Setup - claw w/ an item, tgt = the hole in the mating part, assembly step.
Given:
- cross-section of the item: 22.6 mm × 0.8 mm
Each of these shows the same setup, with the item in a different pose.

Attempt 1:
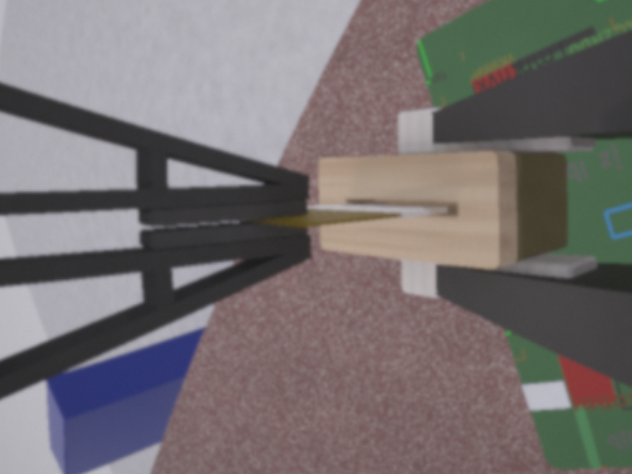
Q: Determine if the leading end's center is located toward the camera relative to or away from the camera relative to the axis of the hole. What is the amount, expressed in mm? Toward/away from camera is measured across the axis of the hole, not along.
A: 0.0 mm
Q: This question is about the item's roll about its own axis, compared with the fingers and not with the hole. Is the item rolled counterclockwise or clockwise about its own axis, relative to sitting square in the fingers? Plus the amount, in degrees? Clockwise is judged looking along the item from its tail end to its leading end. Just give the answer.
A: 0°
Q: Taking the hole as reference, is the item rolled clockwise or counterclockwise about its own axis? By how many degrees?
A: 0°
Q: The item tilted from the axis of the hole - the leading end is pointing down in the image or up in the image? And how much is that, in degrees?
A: 0°
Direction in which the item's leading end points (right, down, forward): [0.62, 0.00, 0.79]

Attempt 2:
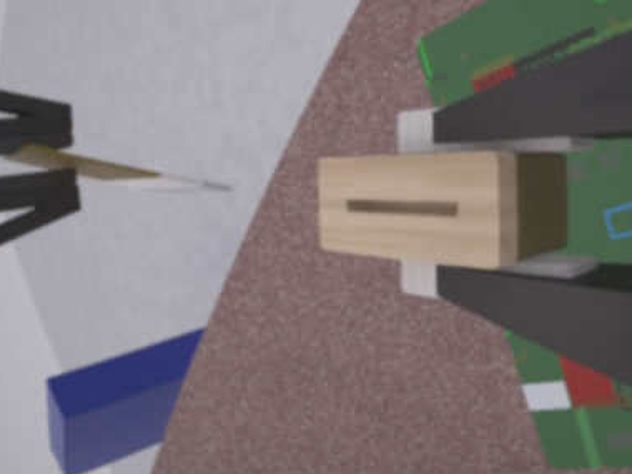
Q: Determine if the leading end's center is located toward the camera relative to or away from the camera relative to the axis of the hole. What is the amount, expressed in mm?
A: Away, 12.5 mm
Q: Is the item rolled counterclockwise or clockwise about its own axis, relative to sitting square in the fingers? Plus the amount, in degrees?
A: 0°
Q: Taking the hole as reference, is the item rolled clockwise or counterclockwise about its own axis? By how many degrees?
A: Counterclockwise, 1°
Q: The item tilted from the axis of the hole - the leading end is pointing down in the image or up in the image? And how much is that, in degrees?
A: Down, 11°
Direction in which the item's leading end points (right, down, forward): [0.61, 0.19, 0.77]

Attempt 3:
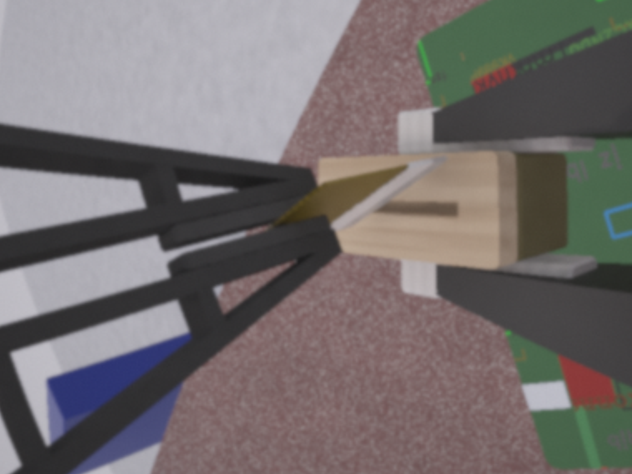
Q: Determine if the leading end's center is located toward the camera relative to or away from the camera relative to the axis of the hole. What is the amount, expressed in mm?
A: Toward, 1.3 mm
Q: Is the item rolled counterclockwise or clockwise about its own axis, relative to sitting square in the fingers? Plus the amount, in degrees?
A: Counterclockwise, 8°
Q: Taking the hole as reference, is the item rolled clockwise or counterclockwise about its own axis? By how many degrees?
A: Counterclockwise, 28°
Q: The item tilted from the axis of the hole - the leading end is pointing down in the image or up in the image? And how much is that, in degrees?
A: Up, 7°
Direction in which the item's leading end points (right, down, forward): [0.52, -0.11, 0.85]

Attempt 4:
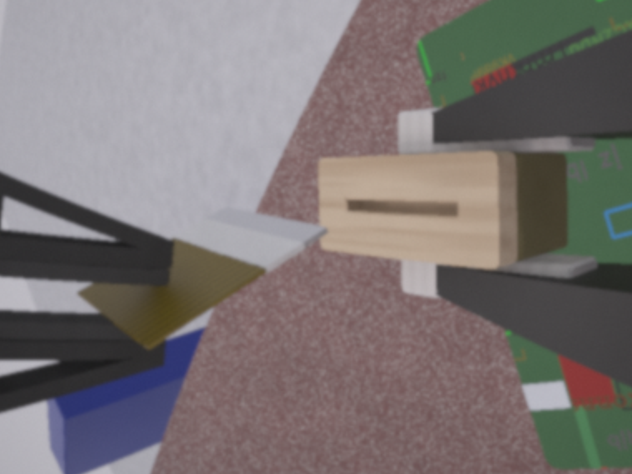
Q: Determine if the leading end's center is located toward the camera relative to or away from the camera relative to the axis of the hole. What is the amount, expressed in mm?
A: Away, 2.1 mm
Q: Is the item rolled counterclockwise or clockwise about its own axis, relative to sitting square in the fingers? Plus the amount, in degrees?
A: Counterclockwise, 1°
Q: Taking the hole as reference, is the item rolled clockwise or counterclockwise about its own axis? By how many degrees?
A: Clockwise, 5°
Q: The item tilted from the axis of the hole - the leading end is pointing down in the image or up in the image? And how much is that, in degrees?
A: Up, 22°
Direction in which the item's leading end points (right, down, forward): [0.56, -0.38, 0.74]

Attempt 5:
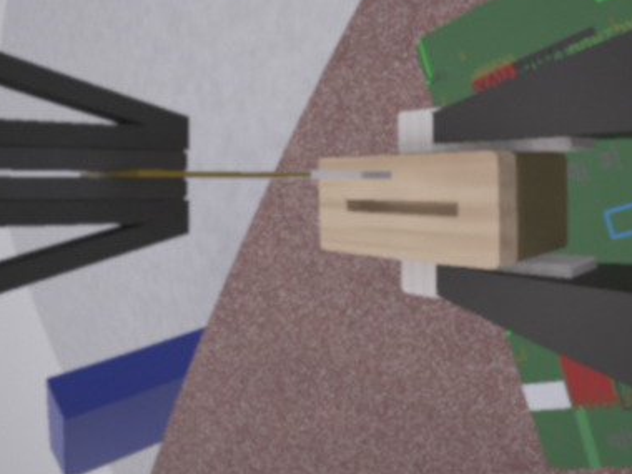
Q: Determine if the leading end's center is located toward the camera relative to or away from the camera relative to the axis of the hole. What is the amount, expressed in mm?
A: Toward, 11.3 mm
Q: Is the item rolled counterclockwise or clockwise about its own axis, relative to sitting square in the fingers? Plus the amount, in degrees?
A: 0°
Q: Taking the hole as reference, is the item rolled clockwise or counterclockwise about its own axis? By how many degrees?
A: 0°
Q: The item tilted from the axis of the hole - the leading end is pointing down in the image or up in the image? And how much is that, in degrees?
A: Down, 2°
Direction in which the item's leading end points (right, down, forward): [0.67, 0.02, 0.74]

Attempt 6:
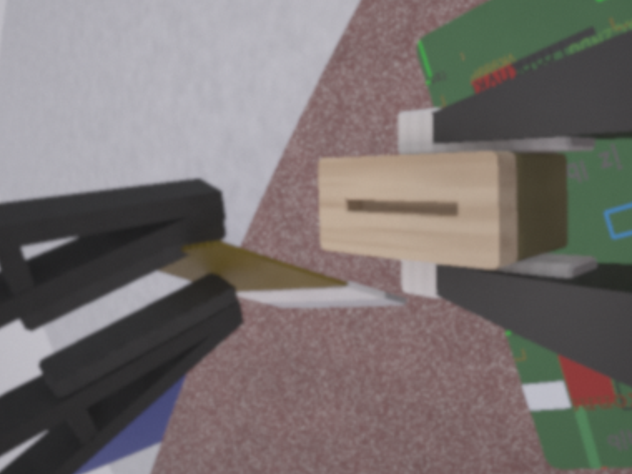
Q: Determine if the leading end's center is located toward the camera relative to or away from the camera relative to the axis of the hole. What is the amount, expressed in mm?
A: Toward, 4.4 mm
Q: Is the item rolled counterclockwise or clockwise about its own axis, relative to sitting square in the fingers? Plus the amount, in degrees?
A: Counterclockwise, 32°
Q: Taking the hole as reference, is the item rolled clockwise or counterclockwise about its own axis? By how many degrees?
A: Counterclockwise, 10°
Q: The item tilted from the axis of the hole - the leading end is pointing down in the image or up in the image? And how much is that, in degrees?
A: Down, 21°
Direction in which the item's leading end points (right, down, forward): [0.57, 0.36, 0.74]

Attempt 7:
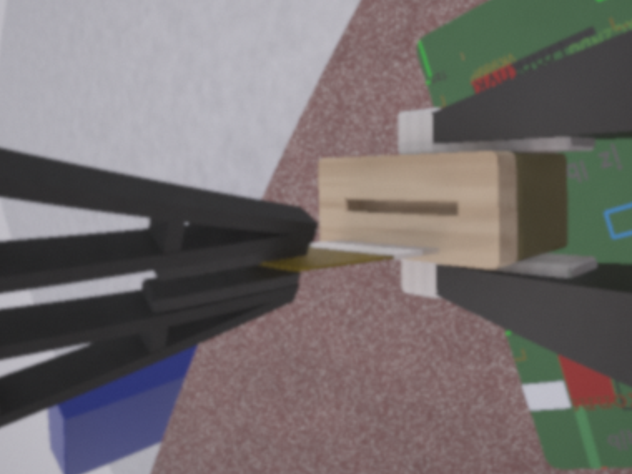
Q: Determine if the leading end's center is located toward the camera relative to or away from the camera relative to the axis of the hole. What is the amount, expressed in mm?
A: Away, 3.4 mm
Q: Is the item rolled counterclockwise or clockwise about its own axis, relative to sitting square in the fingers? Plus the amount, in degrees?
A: Counterclockwise, 31°
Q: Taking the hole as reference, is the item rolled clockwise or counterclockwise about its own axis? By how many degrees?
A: Counterclockwise, 1°
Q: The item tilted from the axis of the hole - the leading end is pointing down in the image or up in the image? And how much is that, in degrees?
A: Down, 2°
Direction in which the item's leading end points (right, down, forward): [0.62, 0.03, 0.78]

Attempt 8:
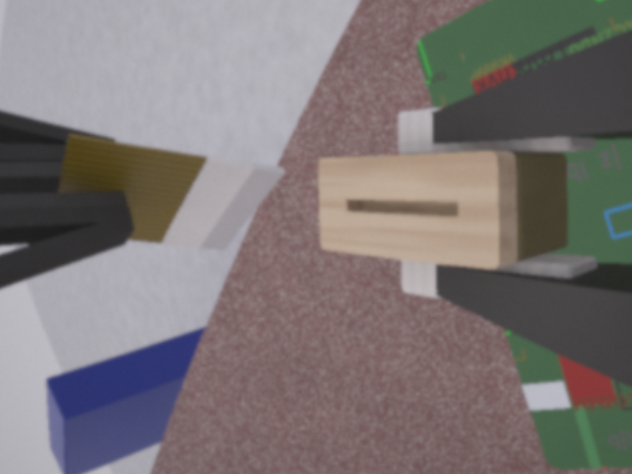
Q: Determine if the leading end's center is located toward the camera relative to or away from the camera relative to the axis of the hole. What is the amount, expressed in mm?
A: Away, 4.5 mm
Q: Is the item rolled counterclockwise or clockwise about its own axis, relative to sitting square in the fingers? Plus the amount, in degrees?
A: Counterclockwise, 1°
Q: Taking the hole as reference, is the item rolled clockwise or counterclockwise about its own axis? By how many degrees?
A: Counterclockwise, 30°
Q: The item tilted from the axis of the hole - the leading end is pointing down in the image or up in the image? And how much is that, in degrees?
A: Down, 10°
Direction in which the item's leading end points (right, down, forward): [0.76, 0.15, 0.63]
